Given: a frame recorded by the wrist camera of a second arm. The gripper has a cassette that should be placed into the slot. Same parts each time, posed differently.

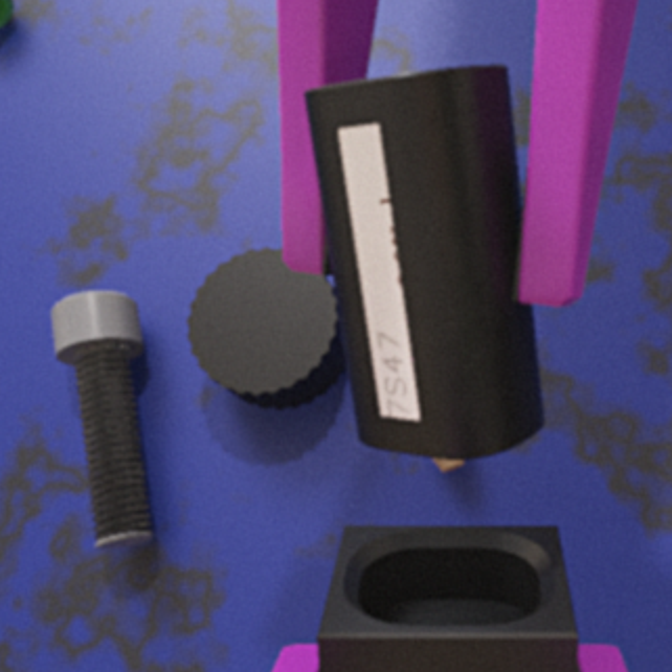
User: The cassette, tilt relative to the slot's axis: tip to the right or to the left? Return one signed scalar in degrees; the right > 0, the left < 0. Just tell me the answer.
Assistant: 7
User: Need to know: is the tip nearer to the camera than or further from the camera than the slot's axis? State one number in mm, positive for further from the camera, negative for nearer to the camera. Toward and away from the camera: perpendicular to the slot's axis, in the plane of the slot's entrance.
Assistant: -2.0
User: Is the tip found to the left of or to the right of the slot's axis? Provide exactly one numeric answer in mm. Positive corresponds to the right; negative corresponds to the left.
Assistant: 0.2
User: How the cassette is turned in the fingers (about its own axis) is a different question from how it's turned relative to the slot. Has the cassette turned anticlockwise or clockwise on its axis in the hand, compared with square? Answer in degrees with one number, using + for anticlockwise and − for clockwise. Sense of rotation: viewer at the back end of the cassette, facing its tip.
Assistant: -9

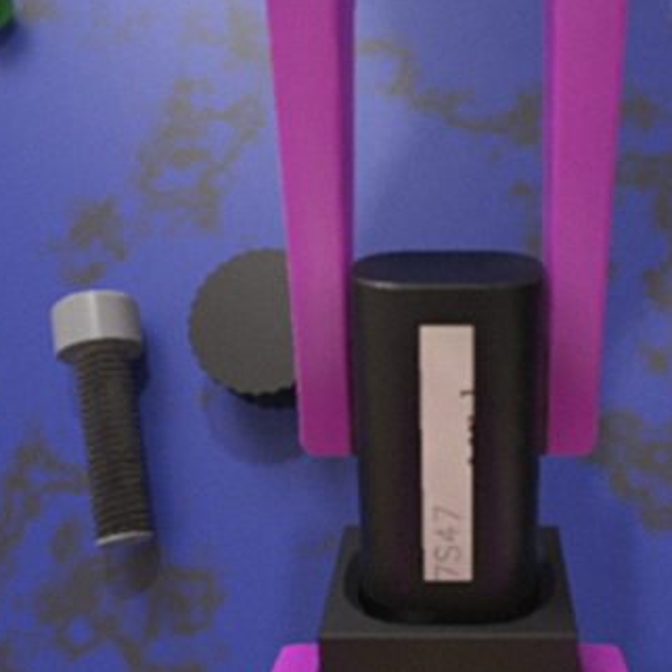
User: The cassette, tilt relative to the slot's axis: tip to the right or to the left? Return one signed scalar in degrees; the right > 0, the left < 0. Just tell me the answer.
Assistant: 0
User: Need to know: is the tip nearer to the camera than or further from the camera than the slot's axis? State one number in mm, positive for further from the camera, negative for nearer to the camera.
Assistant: 0.0
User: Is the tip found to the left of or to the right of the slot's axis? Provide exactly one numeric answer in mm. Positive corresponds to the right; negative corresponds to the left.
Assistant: 0.0
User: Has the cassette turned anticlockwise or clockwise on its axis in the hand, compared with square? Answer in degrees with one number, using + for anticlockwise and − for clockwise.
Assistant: 0

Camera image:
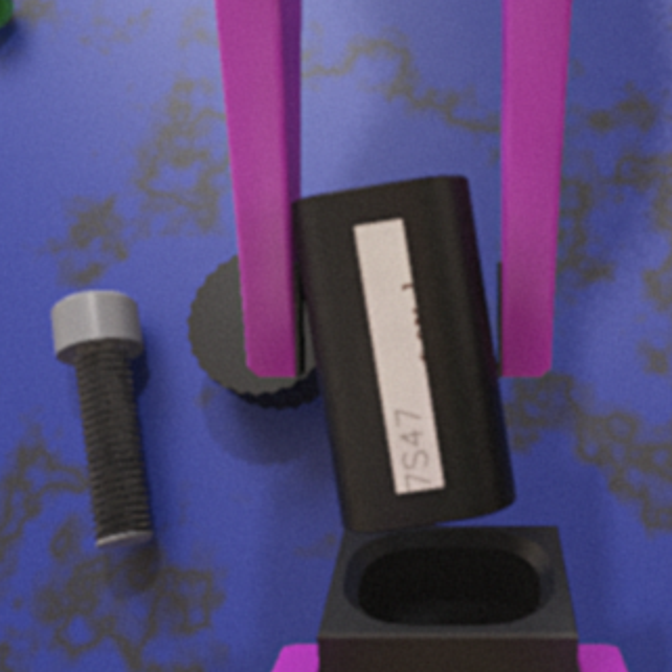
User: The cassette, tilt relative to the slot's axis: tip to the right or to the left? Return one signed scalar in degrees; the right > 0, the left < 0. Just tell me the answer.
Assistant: 8
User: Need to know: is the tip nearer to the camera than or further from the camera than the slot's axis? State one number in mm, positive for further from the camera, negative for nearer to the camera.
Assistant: 1.7
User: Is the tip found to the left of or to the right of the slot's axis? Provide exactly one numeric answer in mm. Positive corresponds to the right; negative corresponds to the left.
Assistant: -2.6
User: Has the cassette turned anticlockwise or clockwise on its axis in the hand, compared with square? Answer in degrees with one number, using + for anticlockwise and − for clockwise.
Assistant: -1

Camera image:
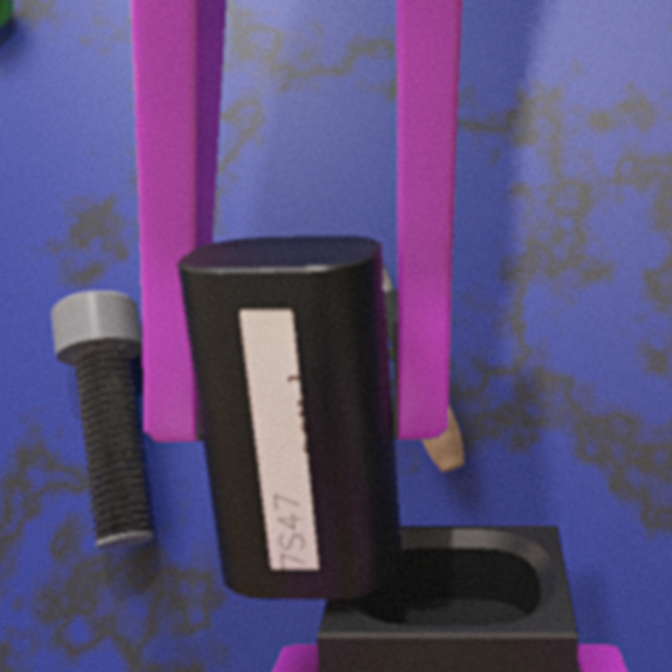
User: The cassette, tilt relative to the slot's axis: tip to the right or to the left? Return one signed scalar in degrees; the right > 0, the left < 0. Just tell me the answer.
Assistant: 2
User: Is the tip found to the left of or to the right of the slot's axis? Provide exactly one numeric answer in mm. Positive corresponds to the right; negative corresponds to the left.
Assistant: -19.0
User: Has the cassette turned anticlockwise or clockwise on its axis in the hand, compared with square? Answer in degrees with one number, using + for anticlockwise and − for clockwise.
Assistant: -7

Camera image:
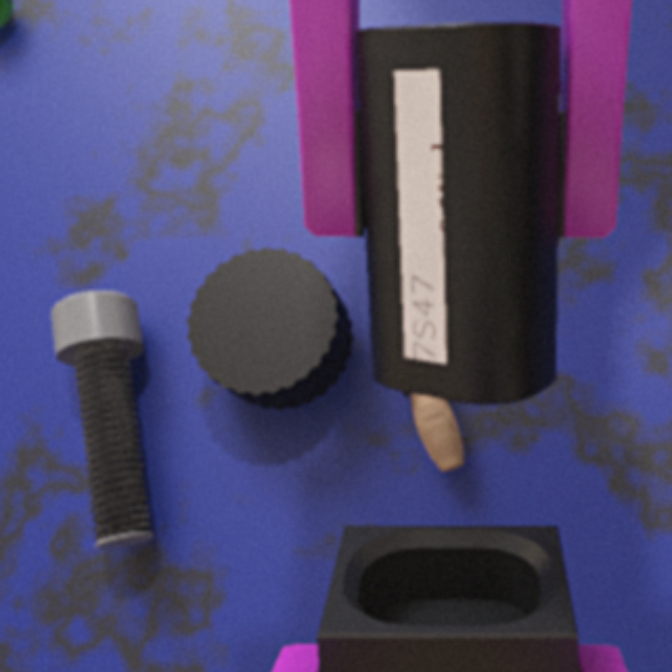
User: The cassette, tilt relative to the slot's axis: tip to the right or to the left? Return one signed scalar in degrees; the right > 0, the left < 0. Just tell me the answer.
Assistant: 1
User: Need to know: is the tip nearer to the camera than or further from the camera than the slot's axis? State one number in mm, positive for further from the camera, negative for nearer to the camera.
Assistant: 3.7
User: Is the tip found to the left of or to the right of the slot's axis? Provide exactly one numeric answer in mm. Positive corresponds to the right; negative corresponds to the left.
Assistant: 2.1
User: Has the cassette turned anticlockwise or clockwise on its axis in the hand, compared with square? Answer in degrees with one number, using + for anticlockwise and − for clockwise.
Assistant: -31
